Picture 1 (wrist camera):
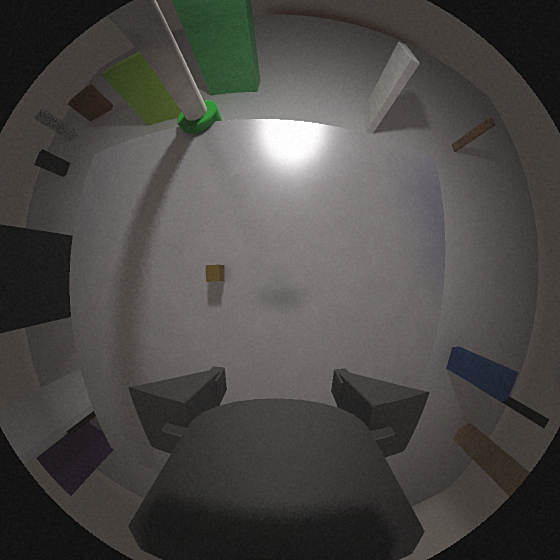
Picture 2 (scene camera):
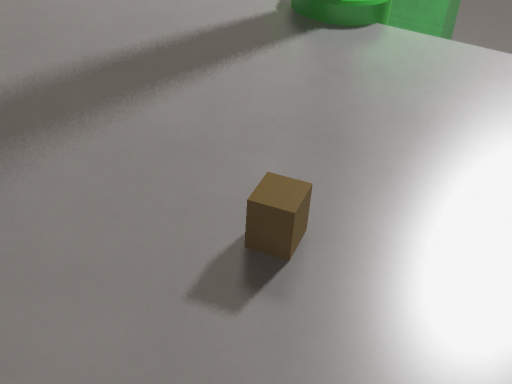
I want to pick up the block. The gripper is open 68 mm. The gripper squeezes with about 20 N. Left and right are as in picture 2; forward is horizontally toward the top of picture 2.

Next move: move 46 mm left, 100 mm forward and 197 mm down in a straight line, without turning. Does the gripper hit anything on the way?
Yes.
